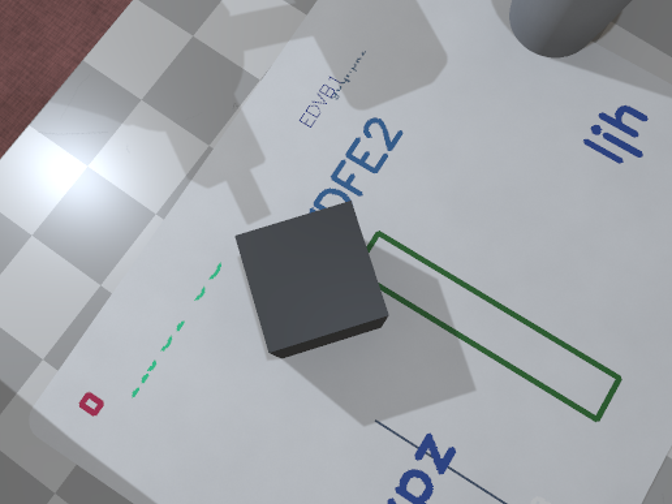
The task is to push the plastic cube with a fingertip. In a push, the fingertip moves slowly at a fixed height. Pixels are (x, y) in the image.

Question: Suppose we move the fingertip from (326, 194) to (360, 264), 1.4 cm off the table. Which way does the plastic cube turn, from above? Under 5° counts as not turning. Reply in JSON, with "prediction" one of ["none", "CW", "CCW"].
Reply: {"prediction": "CW"}
